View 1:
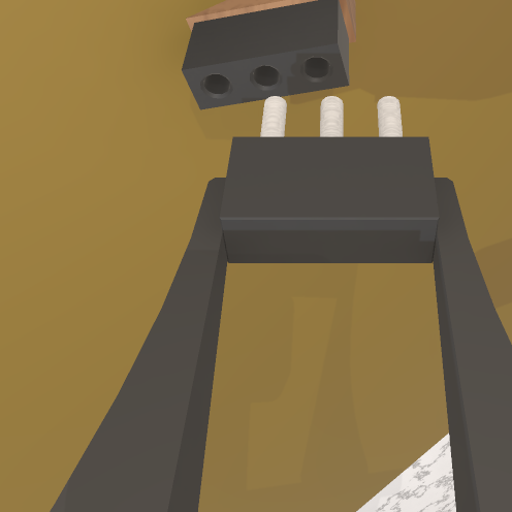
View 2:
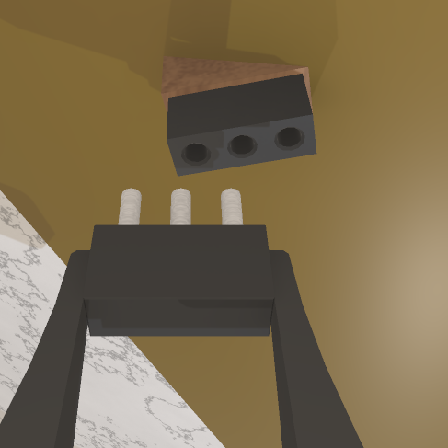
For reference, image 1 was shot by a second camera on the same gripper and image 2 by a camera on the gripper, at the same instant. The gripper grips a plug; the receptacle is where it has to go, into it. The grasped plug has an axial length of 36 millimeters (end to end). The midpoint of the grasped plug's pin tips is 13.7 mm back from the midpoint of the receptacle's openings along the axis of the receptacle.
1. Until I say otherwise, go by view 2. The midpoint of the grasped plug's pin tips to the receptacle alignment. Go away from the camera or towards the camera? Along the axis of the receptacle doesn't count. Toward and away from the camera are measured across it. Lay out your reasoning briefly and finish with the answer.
View 2: leading end at (181, 195), receptacle at (242, 146)
View 1: leading end at (332, 104), receptacle at (266, 78)
Let g be the gap along the axis, d the offset away from view 2's camera, and s the offset to the right in view 2
s ≈ -15.7 mm
In view 2 it looks 10.2 mm out along the axis: 0.63 g + 0.78 d + 0.06 s = 10.2
In view 1 it looks 3.7 mm out along the axis: 0.65 g - 0.74 d + 0.17 s = 3.7
Solving: g = 13.6 mm, d = 3.3 mm
=> towards
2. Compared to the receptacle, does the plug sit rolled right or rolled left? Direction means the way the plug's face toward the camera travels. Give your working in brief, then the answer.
Across its leading end, its midline runs from (122, 195) to (239, 195)
Matched to the receptacle, that would run from (124, 204) to (238, 186)
So it's rolled about 12° right
=> right
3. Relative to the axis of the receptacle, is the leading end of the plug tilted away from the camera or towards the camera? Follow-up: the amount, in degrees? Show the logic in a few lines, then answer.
If it were straight, the plug would be seen about 43° from end-on
It's seen about 43° from end-on
Its rear end leans 43 - 43 = 0°
=> 0°
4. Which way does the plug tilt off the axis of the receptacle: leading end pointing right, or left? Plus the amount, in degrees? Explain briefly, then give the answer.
Leading end at (181, 195)
30 mm back along its center line: (179, 294)
If it were straight, that would be at (179, 294)
The difference has a component of 0.0 px left
At about 4.84 px/mm, that's 0.0 / 4.84 = 0.0 mm
Its rear end leans asin(0.0 / 30) = 0° that way
=> 0°
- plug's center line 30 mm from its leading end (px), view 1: (330, 215)
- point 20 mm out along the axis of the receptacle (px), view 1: (258, 139)
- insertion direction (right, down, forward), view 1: [0.00, -0.67, 0.74]
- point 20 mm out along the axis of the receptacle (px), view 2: (247, 200)
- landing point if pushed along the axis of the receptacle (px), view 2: (181, 159)
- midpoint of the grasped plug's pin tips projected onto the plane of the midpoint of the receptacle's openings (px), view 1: (332, 63)
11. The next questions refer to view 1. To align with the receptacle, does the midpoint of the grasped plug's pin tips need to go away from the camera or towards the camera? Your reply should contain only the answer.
away
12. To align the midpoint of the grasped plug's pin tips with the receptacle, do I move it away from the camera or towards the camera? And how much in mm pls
away, 5.7 mm
